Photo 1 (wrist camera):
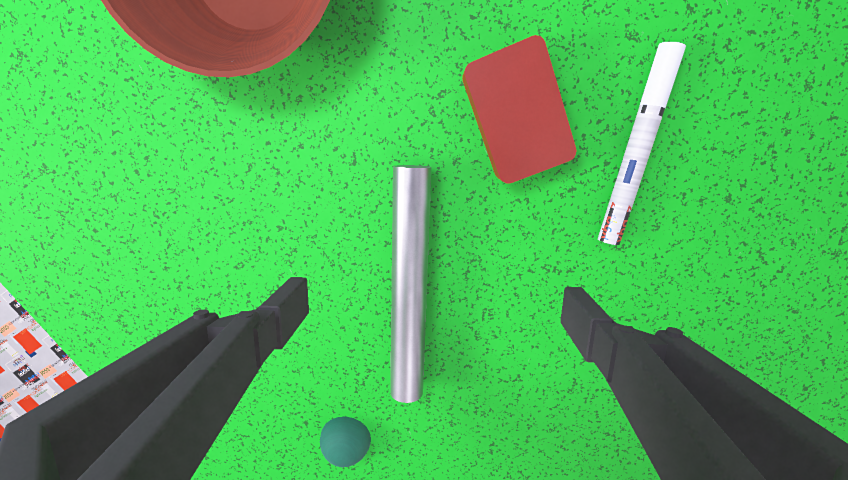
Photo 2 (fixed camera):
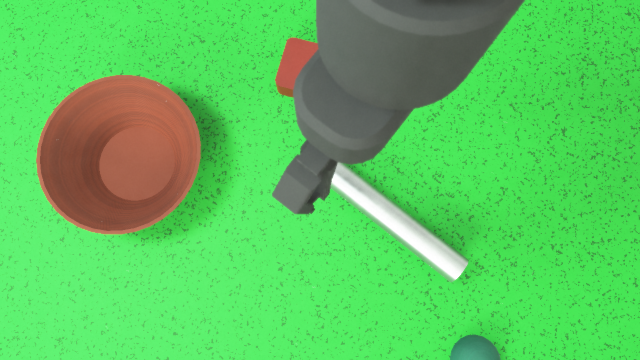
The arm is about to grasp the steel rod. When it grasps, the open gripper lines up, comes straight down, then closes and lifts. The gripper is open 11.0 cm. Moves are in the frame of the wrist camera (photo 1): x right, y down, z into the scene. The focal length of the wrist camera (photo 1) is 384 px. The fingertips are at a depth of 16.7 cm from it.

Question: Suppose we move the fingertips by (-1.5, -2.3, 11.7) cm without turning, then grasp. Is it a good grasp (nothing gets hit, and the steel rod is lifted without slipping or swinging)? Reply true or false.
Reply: false

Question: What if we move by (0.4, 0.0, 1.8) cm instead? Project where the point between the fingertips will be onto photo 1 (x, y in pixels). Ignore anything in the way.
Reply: (441, 294)

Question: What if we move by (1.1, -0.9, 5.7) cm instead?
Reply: (450, 270)

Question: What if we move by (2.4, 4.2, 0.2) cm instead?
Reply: (487, 395)

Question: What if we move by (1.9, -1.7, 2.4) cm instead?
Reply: (472, 258)
